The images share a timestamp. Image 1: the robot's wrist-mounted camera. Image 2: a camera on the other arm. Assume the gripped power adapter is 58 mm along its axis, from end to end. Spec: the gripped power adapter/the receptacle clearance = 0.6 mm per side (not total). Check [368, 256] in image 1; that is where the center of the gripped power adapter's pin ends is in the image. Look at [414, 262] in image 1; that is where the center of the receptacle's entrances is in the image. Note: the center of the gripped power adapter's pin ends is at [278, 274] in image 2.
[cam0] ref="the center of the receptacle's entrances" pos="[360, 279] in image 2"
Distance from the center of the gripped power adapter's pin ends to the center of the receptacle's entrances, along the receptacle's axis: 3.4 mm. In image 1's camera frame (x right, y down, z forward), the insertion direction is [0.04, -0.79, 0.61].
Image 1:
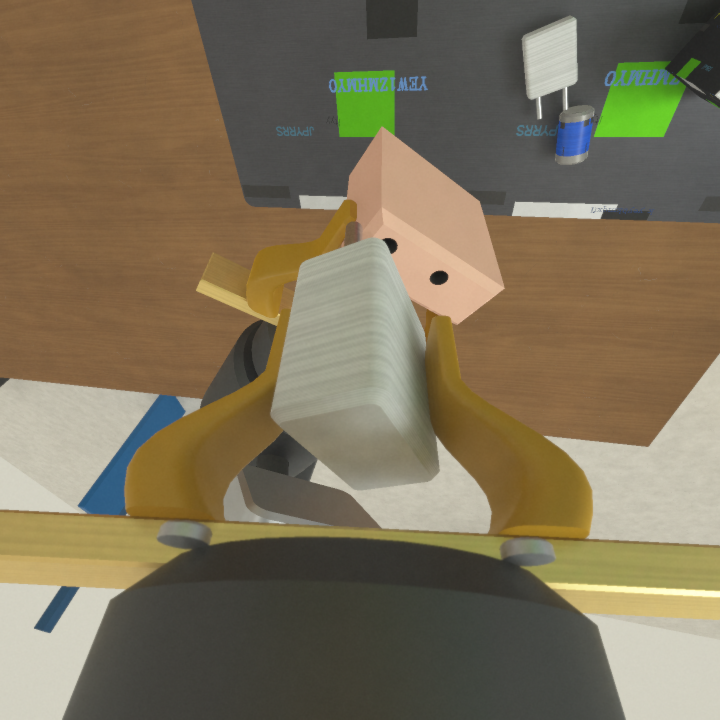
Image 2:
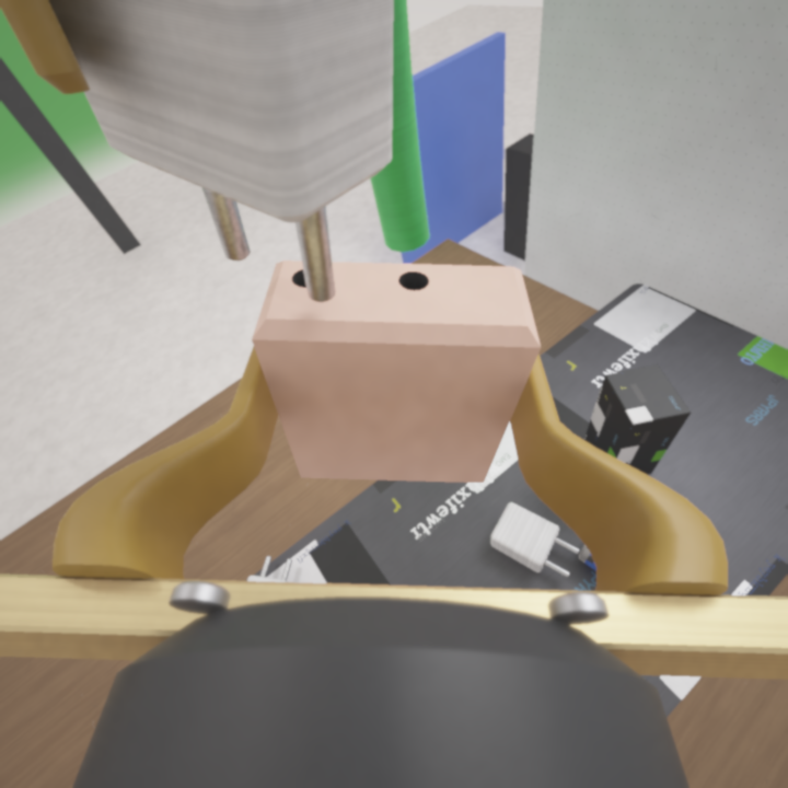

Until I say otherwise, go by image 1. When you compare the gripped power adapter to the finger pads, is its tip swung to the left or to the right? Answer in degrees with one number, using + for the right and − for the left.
-1
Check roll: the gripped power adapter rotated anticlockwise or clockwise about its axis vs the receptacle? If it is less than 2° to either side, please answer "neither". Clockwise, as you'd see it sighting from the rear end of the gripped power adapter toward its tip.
clockwise
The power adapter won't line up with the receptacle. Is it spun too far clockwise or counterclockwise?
It's spun 33° too far clockwise.
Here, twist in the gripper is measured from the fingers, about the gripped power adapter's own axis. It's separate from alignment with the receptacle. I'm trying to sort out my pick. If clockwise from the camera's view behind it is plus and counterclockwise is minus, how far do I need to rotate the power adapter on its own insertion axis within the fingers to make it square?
24°
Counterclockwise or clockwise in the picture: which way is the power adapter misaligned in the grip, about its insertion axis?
counterclockwise
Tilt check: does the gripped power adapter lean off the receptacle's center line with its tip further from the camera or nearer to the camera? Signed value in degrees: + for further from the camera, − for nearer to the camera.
1
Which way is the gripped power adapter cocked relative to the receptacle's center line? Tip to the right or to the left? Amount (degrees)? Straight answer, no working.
left, 1°
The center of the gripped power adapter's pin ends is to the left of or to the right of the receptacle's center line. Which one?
left
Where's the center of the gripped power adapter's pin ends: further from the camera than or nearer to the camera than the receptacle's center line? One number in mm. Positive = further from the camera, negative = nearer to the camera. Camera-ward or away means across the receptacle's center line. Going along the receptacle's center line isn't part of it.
-5.3
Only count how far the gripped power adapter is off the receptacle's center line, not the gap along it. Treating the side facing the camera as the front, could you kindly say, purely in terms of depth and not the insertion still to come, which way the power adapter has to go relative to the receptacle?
Toward the back
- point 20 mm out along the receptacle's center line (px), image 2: [353, 161]
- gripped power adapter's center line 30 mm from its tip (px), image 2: [223, 44]
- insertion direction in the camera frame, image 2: [-0.02, 0.61, 0.79]
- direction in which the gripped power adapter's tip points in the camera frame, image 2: [-0.01, 0.62, 0.78]
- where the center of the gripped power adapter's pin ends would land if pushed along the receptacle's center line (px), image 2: [282, 290]
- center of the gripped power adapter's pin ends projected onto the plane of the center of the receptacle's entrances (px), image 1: [368, 249]
